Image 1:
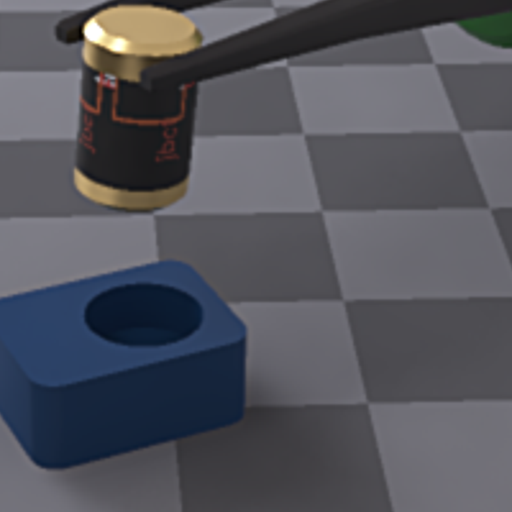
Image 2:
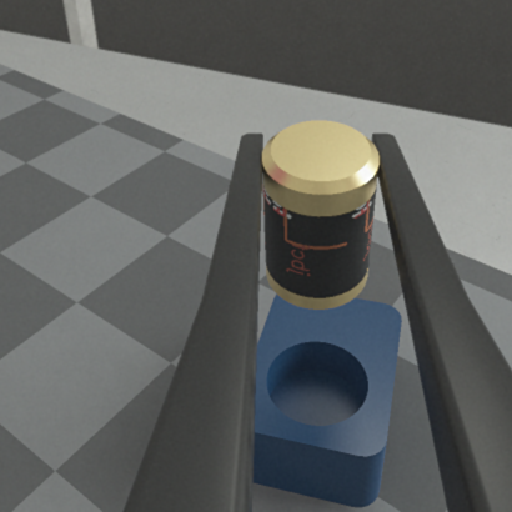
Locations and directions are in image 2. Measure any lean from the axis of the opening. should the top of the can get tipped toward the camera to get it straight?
no

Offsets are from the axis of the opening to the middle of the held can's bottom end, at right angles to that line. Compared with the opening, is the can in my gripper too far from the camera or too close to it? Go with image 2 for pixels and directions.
It's too far from the camera.

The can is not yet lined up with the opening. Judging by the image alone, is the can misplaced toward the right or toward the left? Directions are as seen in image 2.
Toward the left

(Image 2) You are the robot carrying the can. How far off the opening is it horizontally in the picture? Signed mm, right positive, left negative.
-1.5 mm
